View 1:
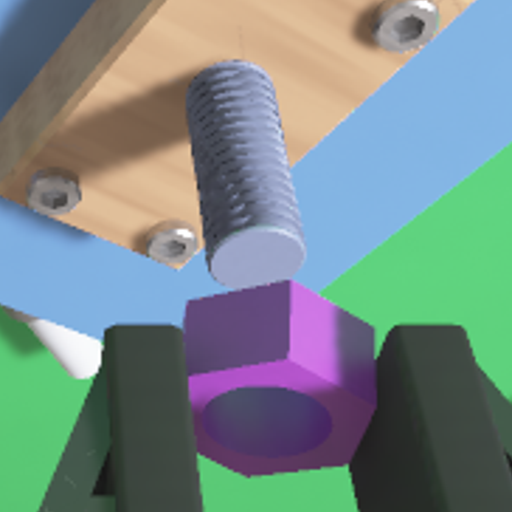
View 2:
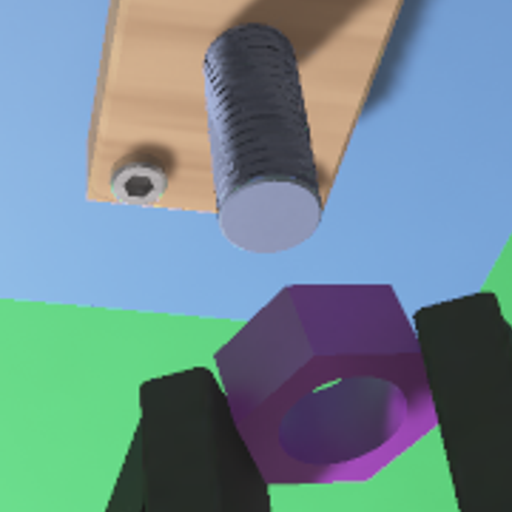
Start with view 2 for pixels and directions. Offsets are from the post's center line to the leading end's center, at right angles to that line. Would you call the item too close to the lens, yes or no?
No
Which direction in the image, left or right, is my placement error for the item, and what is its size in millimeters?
Right, 2.0 mm
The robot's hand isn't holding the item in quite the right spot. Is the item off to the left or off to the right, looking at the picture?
It's off to the right.
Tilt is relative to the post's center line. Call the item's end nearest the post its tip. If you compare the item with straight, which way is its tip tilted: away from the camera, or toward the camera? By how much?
Away from the camera, 2 degrees
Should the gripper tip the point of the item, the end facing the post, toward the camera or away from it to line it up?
Toward the camera
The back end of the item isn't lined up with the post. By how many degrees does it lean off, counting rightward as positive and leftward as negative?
+10°
